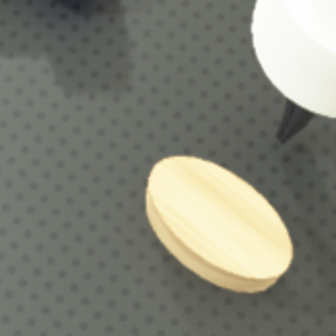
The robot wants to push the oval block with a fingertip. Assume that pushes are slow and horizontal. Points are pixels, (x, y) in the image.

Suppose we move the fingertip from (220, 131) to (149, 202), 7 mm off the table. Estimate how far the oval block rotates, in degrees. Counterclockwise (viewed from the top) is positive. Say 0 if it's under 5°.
30
